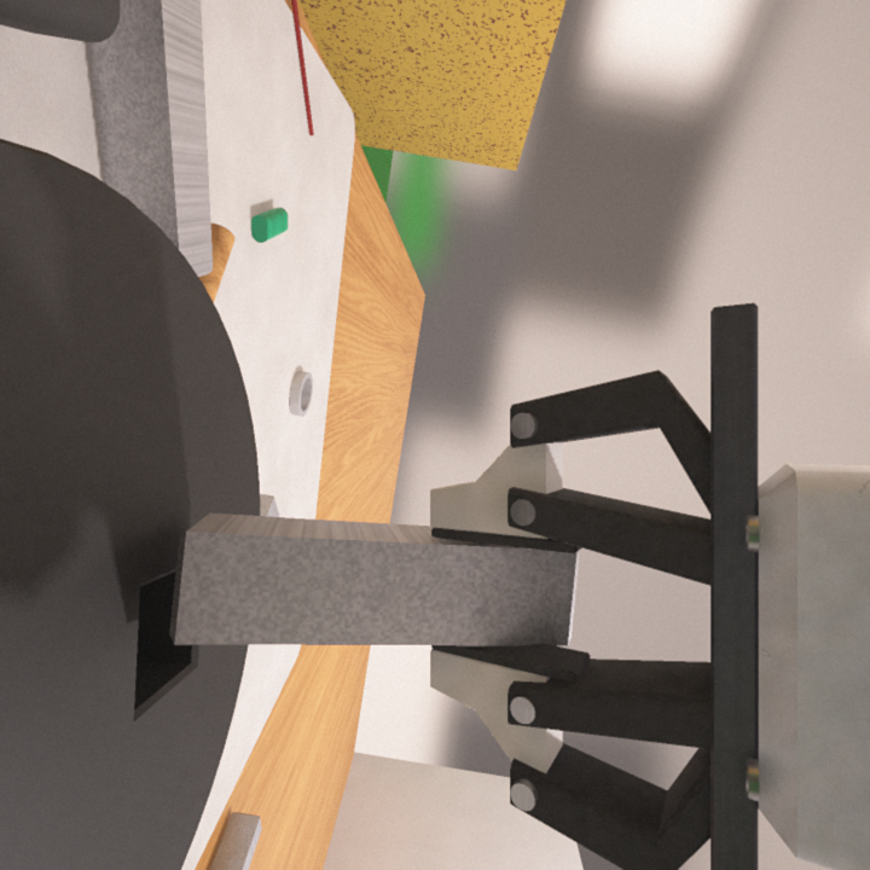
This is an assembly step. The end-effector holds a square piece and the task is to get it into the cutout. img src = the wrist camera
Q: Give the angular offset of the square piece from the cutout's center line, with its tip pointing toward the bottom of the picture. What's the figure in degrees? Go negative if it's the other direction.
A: 0
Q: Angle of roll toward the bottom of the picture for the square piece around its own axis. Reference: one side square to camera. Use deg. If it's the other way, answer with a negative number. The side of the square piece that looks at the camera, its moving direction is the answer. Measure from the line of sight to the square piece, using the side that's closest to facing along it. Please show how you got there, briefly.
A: Across its tip, its midline runs from (182, 616) to (191, 527)
Square to the camera, that would run from (179, 619) to (194, 526)
So it's rolled about 16° toward the bottom of the picture
Final answer: +16
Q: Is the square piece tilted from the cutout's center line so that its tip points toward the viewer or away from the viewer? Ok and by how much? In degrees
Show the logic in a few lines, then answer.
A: If it were straight, the square piece would be seen about 65° from end-on
It's seen about 79° from end-on
Its rear end leans 79 - 65 = 14° away from the viewer, so its tip points toward the viewer
Final answer: 14° toward
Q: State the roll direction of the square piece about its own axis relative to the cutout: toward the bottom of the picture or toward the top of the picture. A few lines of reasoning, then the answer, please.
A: Across its tip, its midline runs from (182, 616) to (191, 527)
Matched to the cutout, that would run from (181, 617) to (191, 527)
So it's rolled about 2° toward the bottom of the picture
Final answer: down
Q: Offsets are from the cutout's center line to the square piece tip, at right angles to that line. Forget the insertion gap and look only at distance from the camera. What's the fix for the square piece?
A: Move it away from the camera.
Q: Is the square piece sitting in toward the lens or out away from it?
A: in
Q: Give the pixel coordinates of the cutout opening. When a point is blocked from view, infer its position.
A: (172, 629)
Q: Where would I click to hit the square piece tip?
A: (186, 572)
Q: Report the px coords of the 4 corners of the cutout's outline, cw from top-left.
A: (143, 588), (200, 562), (196, 663), (137, 713)
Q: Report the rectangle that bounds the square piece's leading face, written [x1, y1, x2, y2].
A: [169, 519, 201, 634]
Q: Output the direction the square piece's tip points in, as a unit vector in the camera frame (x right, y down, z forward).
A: [-0.97, -0.10, -0.23]
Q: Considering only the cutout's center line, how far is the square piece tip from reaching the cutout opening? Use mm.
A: 3.6 mm
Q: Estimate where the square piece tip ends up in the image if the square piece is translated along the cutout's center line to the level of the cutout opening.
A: (166, 571)
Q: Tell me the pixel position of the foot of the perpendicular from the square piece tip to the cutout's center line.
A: (191, 630)
